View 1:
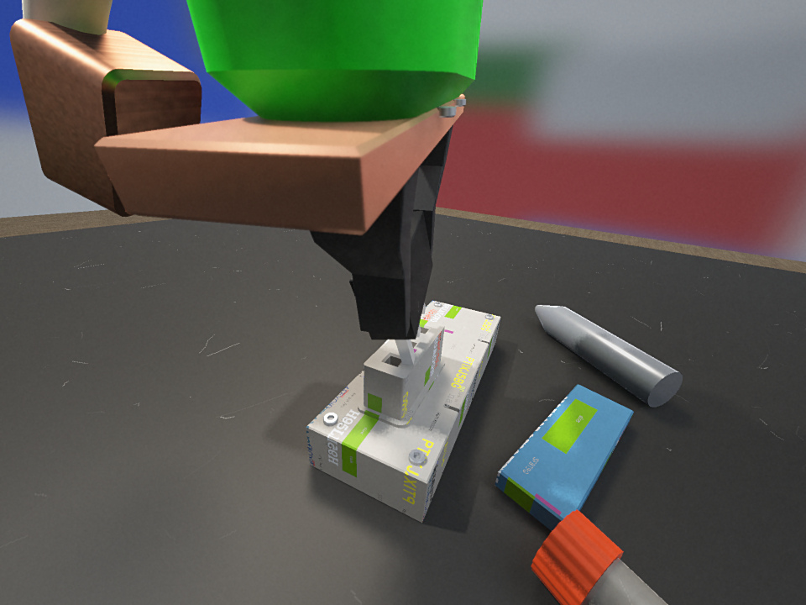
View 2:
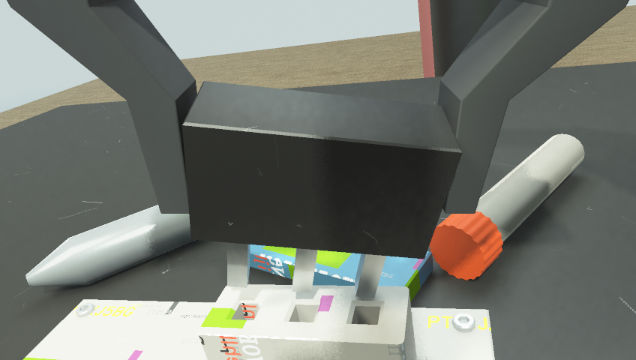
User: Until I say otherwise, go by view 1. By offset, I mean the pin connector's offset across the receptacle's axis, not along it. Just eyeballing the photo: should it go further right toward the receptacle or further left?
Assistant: It should go further left.

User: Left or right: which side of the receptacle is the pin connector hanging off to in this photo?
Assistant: right

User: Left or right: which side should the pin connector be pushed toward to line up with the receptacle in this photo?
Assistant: left

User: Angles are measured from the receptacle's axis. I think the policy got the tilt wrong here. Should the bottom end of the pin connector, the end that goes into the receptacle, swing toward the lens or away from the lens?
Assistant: toward

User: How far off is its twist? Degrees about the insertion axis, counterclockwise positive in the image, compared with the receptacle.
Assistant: +13

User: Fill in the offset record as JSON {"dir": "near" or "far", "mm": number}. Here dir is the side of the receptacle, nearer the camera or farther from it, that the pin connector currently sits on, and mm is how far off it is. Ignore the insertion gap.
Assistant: {"dir": "near", "mm": 1}

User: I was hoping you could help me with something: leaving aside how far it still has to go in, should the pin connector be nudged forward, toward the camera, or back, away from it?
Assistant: back

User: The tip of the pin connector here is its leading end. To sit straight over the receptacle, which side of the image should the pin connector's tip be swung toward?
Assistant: Left

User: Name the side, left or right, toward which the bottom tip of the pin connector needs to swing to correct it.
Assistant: left

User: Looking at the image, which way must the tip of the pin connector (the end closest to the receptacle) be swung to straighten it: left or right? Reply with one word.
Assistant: left
